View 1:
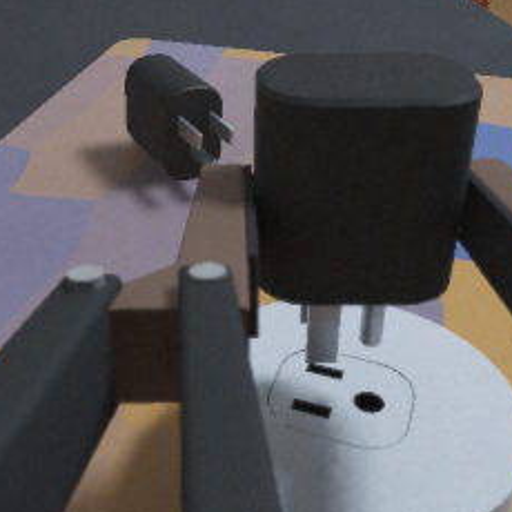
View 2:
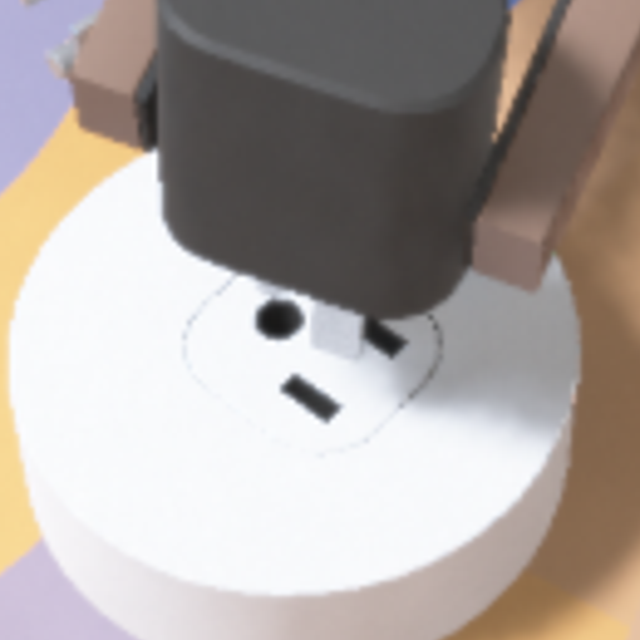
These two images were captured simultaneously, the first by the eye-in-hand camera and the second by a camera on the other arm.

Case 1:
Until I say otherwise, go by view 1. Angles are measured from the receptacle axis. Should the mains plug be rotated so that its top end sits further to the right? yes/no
yes
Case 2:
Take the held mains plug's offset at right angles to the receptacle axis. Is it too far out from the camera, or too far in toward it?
Too far out from the camera, 1.4 mm.
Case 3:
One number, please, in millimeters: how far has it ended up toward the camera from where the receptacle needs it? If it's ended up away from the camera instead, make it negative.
-1.4 mm
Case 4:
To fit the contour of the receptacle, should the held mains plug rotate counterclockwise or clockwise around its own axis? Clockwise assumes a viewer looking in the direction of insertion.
clockwise
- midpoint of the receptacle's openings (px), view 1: (341, 395)
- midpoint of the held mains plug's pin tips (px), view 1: (341, 341)
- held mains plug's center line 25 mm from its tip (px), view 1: (351, 239)
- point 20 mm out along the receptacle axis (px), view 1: (352, 320)
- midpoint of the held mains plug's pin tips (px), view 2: (316, 298)
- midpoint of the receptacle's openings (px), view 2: (313, 343)
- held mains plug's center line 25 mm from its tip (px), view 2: (323, 179)
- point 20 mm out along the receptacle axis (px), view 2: (311, 253)
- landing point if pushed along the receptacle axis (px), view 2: (317, 357)
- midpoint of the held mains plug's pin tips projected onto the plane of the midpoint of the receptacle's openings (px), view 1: (334, 389)
